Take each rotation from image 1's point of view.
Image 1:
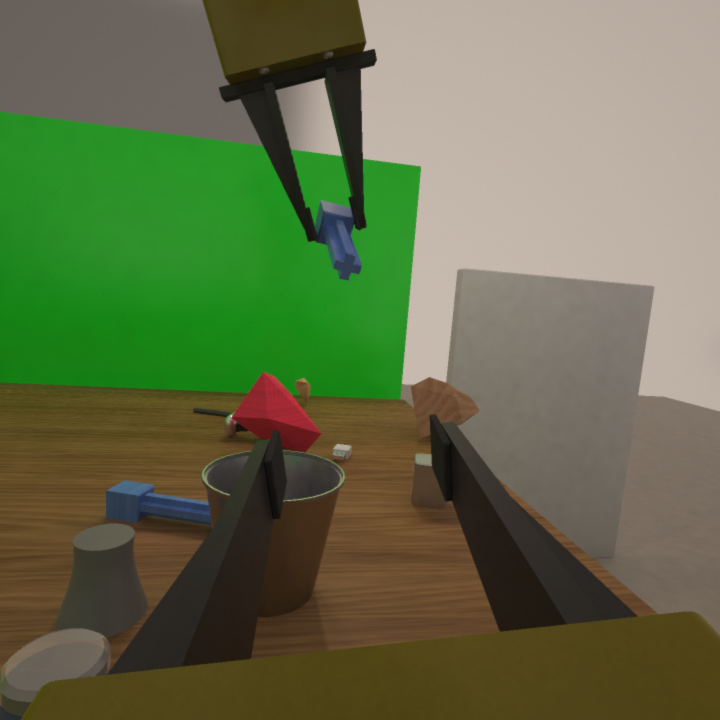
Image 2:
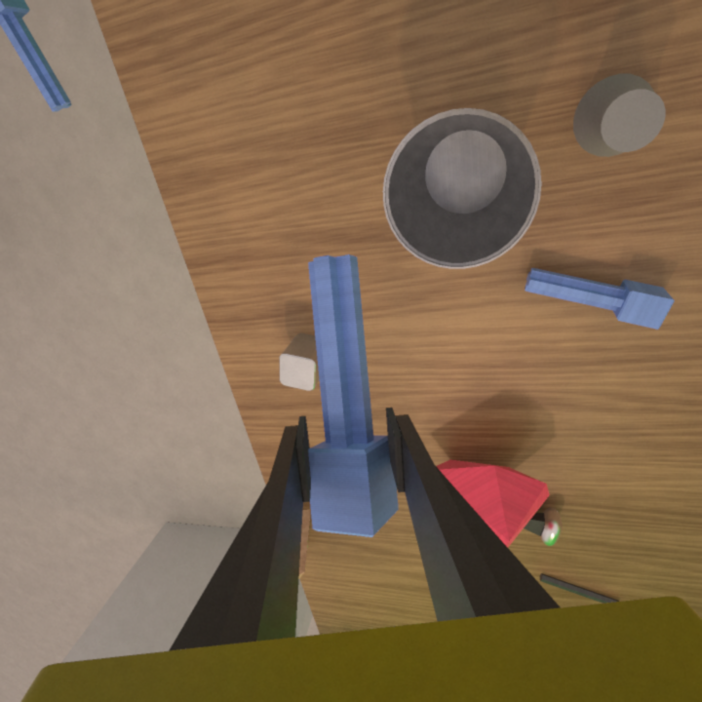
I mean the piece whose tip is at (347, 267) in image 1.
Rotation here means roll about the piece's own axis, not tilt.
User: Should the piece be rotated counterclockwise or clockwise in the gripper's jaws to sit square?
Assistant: Counterclockwise

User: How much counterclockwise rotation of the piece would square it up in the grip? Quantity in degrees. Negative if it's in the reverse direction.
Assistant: 27.6
